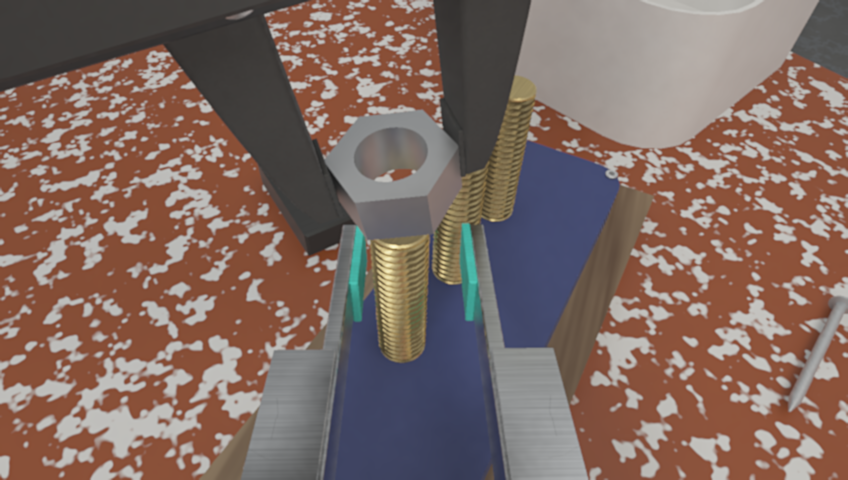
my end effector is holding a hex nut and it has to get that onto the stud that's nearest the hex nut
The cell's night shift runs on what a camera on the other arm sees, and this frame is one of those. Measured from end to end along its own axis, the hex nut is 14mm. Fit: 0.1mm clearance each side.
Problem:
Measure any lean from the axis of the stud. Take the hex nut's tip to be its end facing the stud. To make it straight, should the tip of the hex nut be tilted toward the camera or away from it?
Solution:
The tip should be tilted 6.6° toward the camera.
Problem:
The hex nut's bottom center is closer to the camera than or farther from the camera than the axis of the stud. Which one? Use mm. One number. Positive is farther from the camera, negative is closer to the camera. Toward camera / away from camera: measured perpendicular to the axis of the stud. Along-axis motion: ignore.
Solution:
-0.9
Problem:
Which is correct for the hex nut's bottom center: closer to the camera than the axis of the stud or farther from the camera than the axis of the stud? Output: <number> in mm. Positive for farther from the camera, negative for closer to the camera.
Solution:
-0.9
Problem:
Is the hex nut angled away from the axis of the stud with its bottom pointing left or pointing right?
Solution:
right
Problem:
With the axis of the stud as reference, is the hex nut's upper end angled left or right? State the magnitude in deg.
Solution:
7.4° left
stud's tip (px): [399, 224]
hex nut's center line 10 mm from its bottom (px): [393, 165]
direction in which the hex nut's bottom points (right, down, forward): [0.12, 0.56, 0.82]
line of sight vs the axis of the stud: 43.9°
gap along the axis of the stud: 11.2 mm
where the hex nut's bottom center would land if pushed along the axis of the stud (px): [400, 226]
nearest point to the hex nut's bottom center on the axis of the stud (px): [398, 191]
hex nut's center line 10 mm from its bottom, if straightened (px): [398, 161]
